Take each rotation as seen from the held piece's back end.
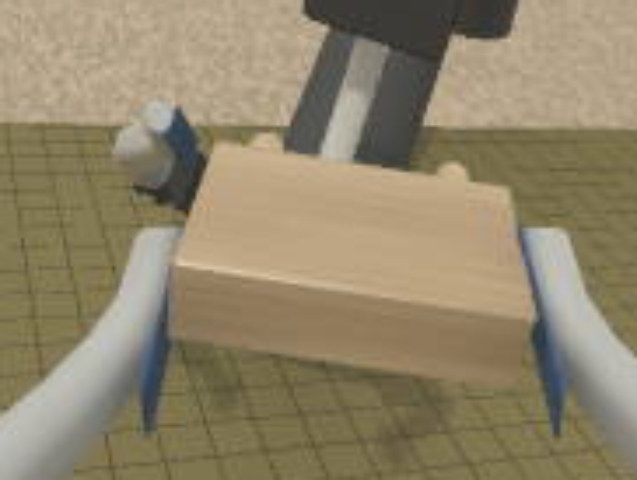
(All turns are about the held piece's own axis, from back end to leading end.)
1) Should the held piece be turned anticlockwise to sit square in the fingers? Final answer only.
Yes
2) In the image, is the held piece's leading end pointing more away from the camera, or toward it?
Away
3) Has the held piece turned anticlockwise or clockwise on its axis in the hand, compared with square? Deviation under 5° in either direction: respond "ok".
Clockwise
